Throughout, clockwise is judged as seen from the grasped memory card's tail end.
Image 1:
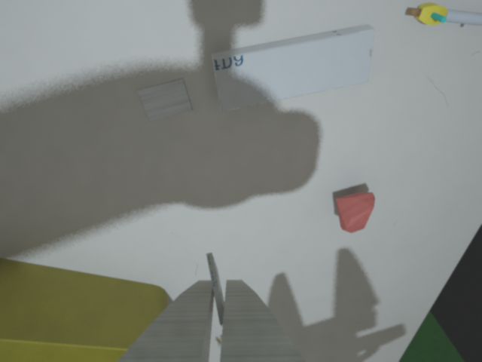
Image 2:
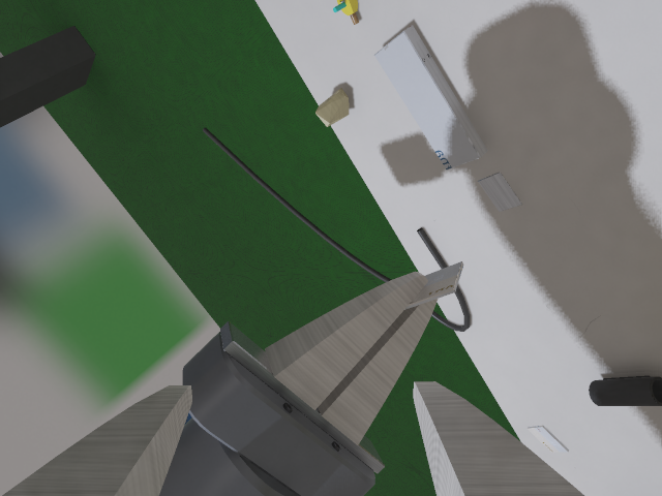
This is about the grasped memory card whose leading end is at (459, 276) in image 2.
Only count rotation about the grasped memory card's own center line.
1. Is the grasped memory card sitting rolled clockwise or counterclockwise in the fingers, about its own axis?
counterclockwise
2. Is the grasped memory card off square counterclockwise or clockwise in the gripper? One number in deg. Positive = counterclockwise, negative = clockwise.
12
